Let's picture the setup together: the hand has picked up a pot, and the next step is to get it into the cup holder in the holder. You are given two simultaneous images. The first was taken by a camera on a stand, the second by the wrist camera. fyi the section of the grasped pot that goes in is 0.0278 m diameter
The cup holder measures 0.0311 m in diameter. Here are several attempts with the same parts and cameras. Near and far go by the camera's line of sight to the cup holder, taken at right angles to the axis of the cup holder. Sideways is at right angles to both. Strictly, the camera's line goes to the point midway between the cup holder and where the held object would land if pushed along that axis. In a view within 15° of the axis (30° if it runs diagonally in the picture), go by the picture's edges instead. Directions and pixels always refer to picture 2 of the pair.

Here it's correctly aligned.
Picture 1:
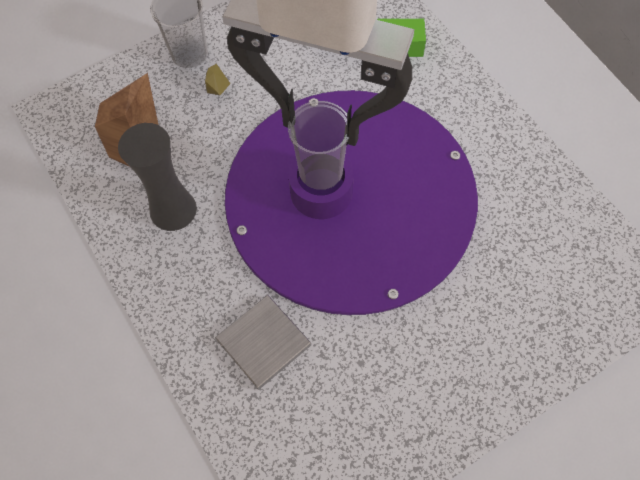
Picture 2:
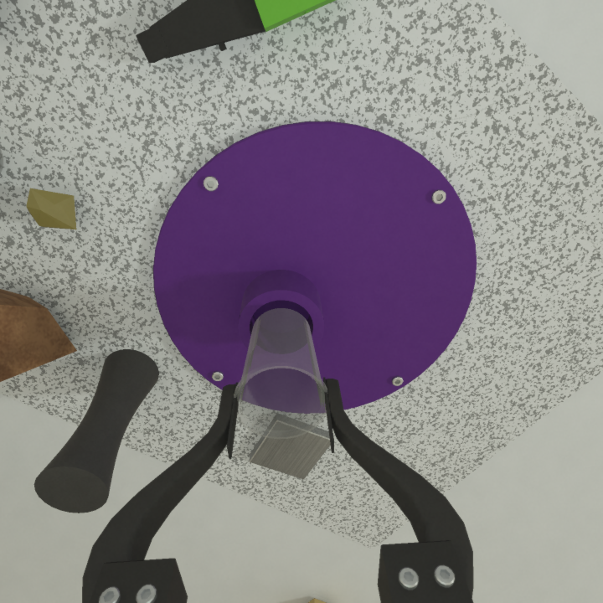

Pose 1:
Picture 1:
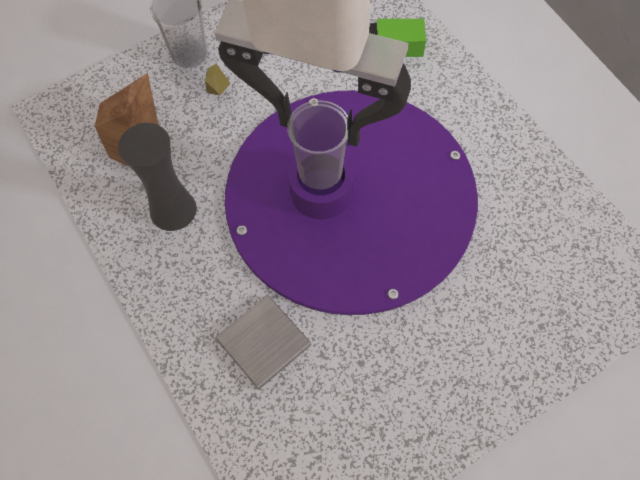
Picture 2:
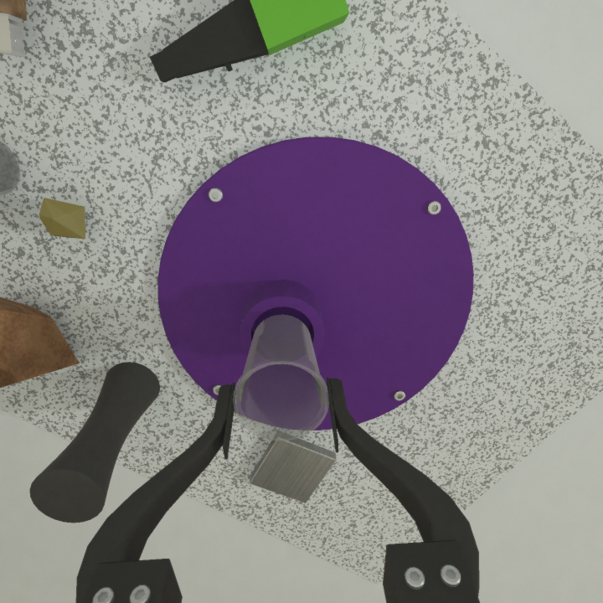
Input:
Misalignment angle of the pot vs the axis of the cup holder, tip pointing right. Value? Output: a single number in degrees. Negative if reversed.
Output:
0
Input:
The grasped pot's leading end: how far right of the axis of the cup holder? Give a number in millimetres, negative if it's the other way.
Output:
-0.3

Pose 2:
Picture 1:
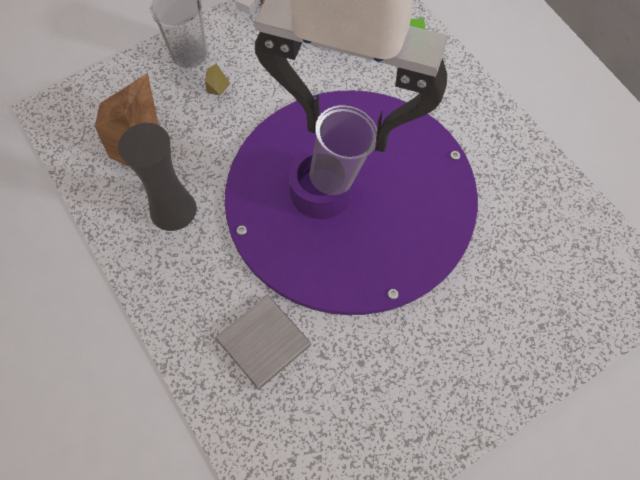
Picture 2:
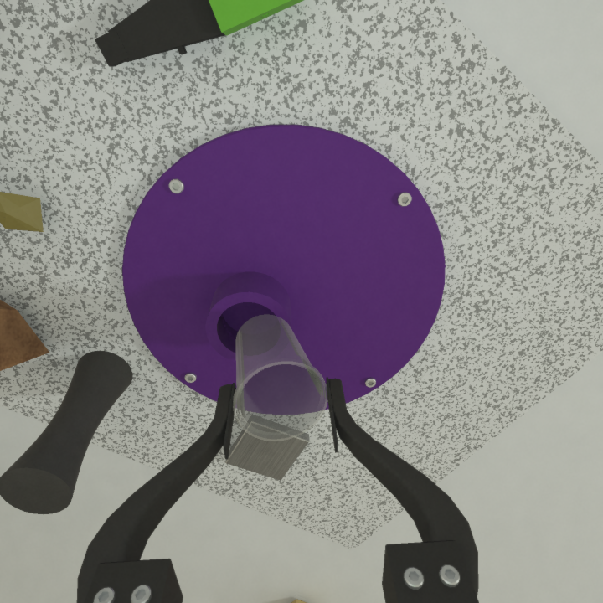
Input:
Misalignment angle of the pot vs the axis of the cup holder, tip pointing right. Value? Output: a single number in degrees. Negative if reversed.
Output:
-9
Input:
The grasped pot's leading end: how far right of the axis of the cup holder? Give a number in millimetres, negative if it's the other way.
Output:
8.2

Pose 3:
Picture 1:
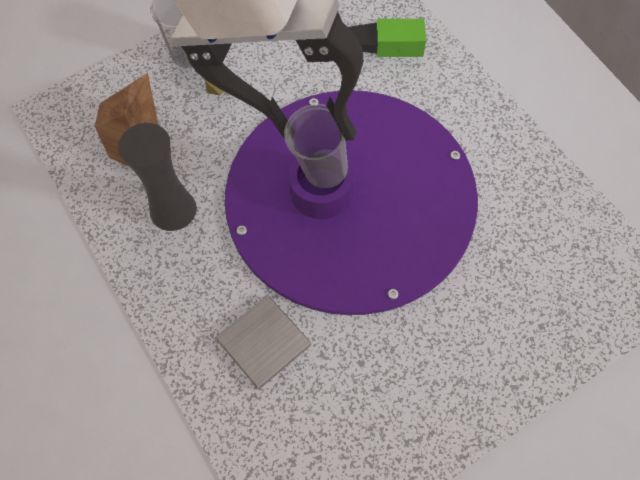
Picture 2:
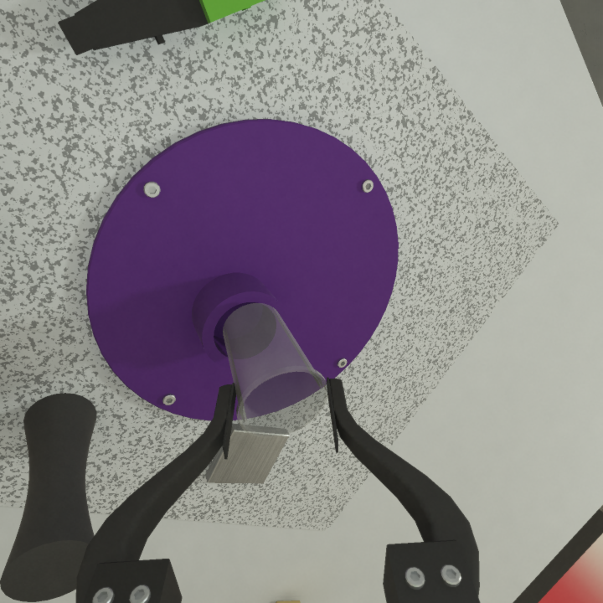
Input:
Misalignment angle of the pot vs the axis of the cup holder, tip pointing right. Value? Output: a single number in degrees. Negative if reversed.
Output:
7
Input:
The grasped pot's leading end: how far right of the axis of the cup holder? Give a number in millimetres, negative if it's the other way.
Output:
3.5
